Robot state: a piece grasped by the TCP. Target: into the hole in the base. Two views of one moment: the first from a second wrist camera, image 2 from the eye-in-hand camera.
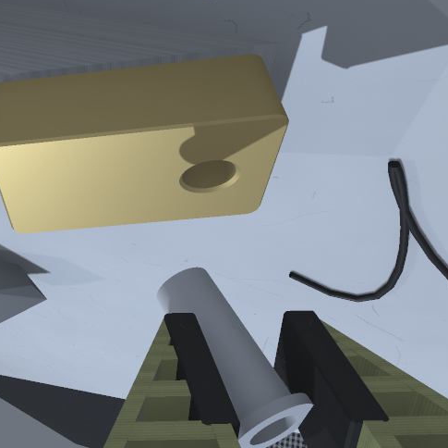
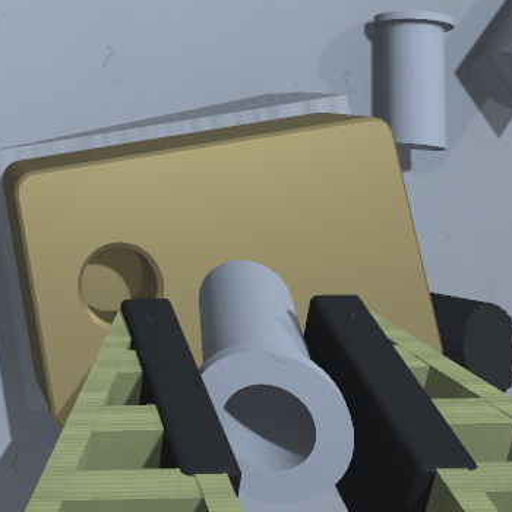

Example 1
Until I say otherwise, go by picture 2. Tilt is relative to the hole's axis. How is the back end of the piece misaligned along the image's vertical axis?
Tilted down

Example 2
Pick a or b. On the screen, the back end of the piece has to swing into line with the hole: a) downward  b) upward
b

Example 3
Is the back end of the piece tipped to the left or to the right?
left

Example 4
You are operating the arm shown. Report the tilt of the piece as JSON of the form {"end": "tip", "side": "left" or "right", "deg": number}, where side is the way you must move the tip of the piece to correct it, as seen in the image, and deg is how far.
{"end": "tip", "side": "left", "deg": 17}

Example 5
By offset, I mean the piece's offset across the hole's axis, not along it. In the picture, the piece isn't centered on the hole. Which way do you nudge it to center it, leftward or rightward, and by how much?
Leftward, 12 mm

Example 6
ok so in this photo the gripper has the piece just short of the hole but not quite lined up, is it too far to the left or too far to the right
too far to the right

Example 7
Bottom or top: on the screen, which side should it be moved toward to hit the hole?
bottom
